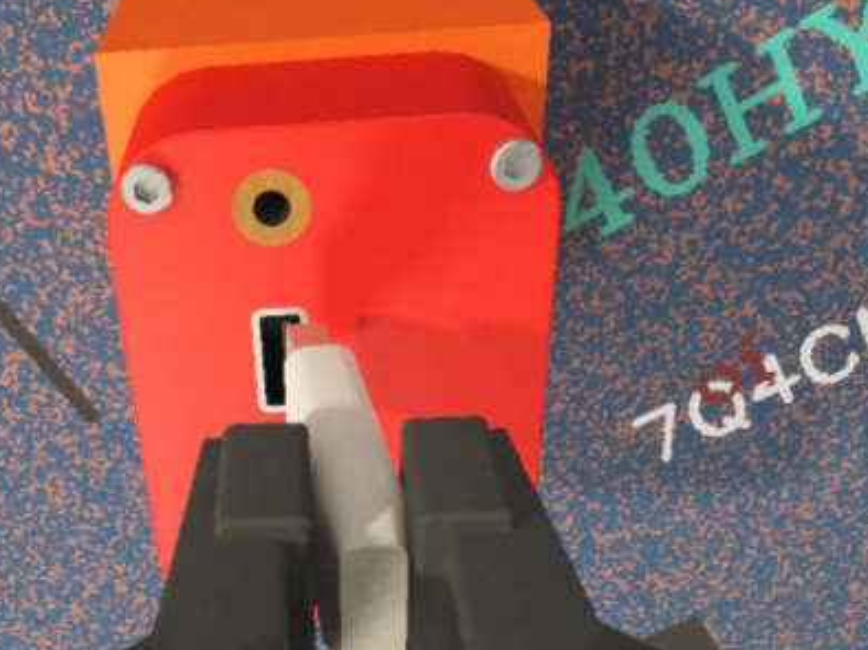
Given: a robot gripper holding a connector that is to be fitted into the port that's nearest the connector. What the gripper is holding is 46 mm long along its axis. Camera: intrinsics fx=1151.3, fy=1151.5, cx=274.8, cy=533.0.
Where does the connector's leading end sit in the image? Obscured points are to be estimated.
[307, 372]
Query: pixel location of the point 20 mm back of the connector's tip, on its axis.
[331, 458]
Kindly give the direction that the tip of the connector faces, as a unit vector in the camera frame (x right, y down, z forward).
[-0.09, -0.55, 0.83]
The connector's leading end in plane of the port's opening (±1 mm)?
no
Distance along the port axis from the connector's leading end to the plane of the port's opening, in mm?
8 mm
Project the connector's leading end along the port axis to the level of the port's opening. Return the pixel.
[306, 338]
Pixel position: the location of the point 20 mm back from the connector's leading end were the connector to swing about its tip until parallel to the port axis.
[311, 469]
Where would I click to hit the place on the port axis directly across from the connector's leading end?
[282, 395]
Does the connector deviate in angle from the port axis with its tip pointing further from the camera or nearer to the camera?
further
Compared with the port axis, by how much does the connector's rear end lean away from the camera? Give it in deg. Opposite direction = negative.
-4
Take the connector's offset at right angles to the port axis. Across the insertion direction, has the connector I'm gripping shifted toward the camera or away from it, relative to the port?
It has shifted toward the camera.
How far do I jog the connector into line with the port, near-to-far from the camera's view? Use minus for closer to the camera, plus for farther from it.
+3 mm
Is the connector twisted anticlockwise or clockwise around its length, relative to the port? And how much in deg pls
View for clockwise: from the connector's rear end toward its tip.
2° clockwise
